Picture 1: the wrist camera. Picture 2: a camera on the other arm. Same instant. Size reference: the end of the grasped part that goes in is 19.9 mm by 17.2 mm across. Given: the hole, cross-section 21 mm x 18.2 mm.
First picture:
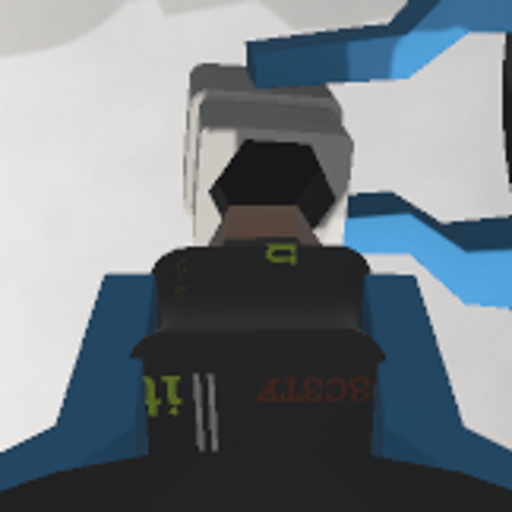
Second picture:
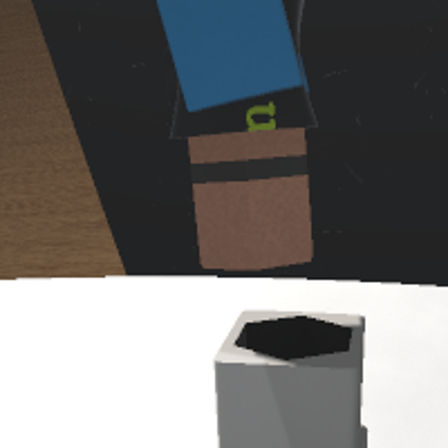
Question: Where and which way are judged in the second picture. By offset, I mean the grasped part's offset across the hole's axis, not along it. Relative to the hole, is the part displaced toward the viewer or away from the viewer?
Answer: Away from the viewer
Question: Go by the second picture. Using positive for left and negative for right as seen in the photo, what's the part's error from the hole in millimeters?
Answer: +6 mm
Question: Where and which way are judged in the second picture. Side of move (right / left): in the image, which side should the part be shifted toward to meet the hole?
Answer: Right
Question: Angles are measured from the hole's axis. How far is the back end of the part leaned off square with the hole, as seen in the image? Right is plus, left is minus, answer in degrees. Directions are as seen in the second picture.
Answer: -4°
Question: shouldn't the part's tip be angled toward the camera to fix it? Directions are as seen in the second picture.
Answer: no
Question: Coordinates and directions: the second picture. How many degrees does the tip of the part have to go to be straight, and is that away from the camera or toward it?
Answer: 5°, away from the camera
